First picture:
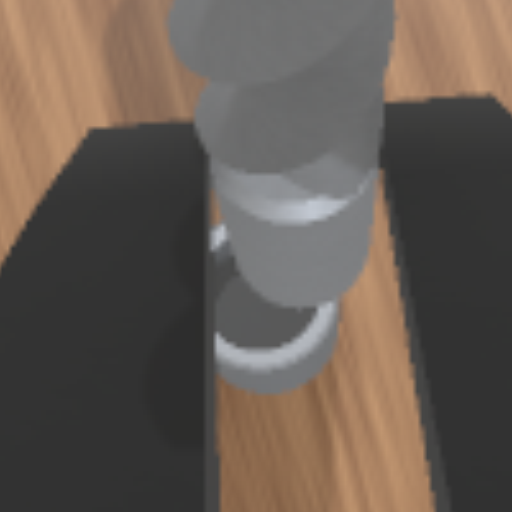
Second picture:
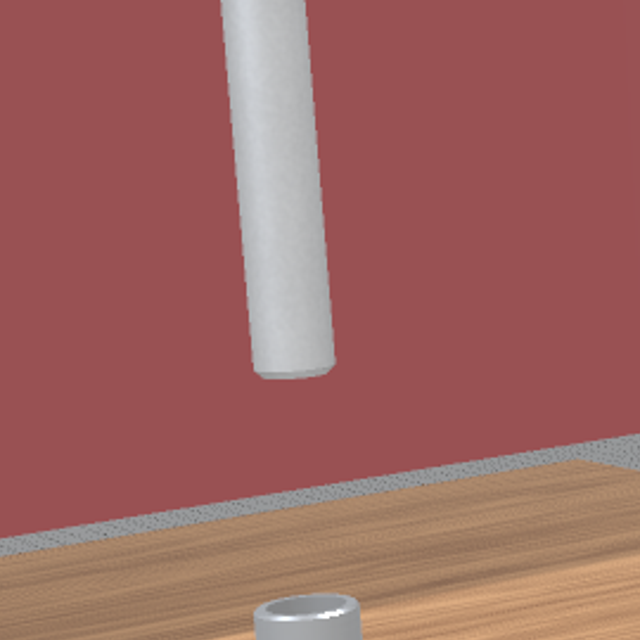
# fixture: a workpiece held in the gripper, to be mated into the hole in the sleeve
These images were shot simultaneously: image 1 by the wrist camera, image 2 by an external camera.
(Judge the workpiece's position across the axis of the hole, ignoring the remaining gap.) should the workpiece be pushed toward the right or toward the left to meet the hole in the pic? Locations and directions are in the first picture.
toward the left
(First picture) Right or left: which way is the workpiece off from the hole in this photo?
It's off to the right.
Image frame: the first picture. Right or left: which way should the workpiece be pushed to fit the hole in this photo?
It should be pushed to the left.
